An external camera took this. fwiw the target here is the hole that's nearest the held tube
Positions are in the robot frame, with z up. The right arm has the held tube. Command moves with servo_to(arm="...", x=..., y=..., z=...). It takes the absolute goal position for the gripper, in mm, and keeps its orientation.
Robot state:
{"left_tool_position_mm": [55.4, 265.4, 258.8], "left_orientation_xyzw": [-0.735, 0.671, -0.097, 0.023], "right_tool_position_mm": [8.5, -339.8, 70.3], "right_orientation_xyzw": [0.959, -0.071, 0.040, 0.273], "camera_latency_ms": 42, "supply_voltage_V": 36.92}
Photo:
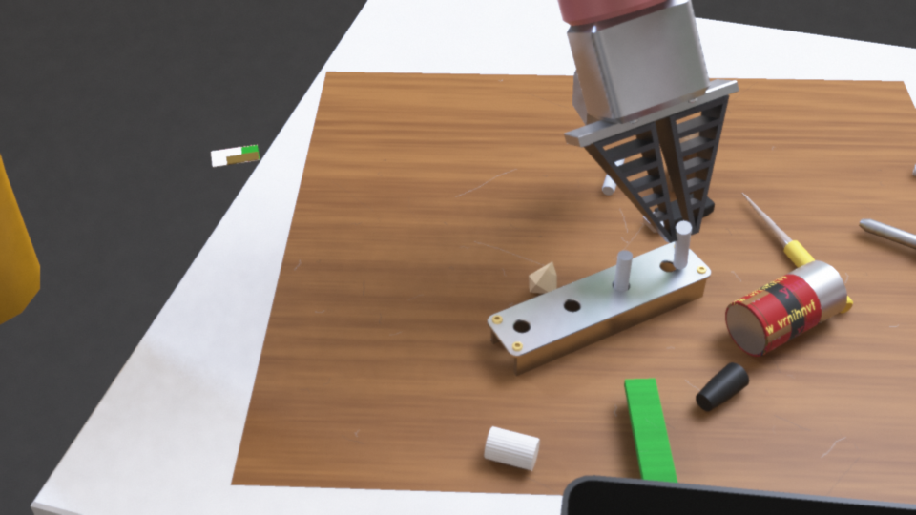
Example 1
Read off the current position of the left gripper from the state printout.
[55.4, 265.4, 258.8]

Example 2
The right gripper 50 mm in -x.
servo_to(arm="right", x=-41.5, y=-339.8, z=70.3)

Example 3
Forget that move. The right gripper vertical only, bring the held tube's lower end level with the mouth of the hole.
servo_to(arm="right", x=8.5, y=-339.8, z=67.5)
